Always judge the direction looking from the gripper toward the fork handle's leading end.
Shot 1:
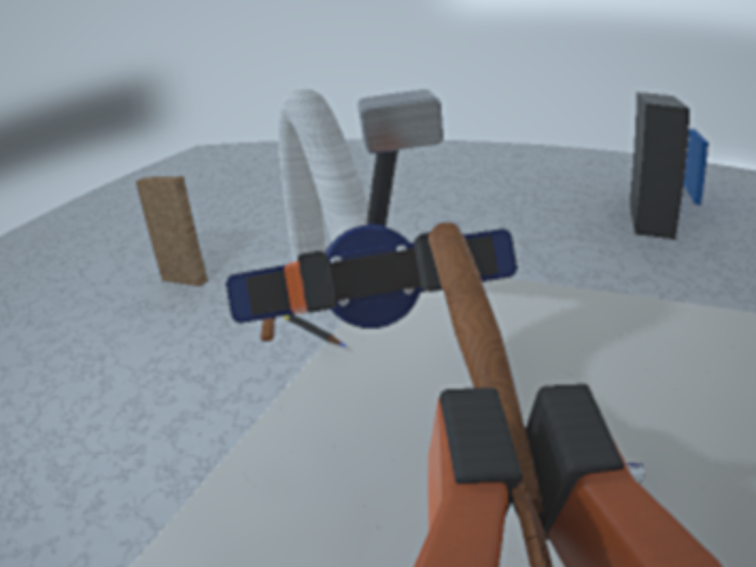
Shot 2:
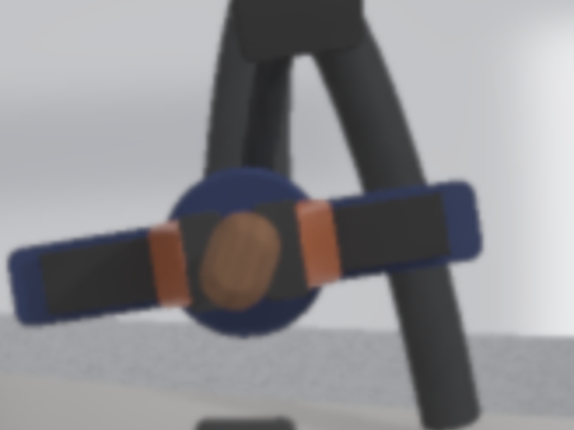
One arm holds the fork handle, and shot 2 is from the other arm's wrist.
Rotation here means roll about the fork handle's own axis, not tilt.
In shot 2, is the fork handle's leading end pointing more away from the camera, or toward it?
toward
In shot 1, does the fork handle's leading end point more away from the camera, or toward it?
away
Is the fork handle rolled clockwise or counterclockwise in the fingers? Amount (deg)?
counterclockwise, 27 deg
